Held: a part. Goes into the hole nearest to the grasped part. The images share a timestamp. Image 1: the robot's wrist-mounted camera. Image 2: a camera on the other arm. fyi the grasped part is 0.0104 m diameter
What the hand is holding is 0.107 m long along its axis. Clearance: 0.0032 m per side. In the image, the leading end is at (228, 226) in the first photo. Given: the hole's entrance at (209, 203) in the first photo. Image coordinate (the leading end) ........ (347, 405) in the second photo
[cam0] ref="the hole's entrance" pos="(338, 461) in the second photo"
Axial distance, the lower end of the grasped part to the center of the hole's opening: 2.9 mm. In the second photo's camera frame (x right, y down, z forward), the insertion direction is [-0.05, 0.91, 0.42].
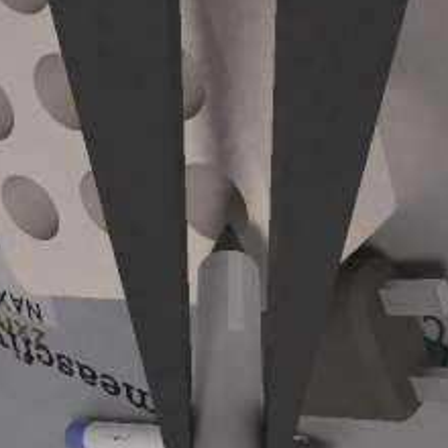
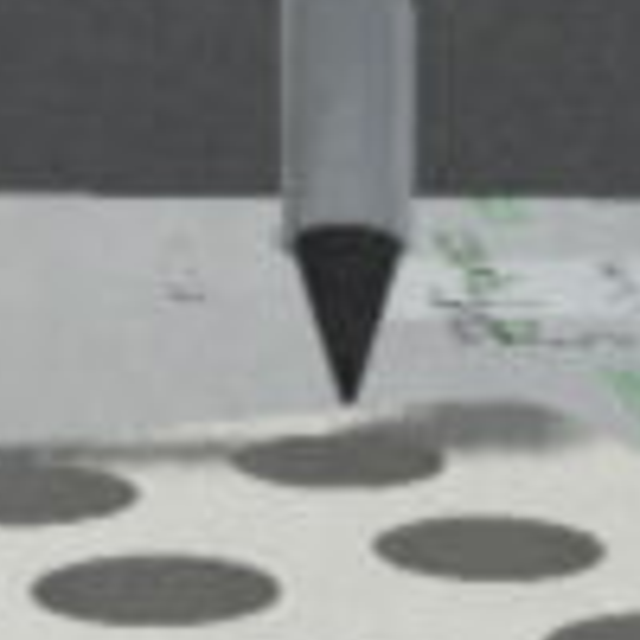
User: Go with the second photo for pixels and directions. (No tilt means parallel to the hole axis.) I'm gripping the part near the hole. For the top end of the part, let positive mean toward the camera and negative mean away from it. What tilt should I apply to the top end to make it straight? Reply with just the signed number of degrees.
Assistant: 34.4
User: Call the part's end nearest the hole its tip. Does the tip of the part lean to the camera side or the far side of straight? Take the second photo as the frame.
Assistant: It leans to the camera side, by 34.4°.
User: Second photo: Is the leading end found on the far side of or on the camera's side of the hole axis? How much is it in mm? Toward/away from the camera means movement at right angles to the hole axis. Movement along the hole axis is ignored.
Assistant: Far side, 6.1 mm
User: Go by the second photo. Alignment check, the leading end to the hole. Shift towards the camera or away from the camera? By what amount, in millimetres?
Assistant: Towards, 6.1 mm
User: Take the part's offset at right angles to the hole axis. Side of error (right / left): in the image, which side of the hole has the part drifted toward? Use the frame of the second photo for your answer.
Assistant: Right
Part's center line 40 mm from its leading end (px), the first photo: (228, 386)
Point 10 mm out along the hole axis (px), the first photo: (176, 229)
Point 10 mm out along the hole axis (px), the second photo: (337, 332)
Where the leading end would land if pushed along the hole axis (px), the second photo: (348, 441)
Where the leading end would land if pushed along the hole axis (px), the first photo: (237, 219)
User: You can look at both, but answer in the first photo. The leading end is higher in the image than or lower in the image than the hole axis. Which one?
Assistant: Lower
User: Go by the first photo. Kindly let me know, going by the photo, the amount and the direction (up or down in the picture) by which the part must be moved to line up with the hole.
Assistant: Up, 5.4 mm
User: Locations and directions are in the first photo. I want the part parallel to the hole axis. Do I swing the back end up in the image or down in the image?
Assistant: Up
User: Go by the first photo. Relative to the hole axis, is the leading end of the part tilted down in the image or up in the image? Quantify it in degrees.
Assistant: Up, 27.6°
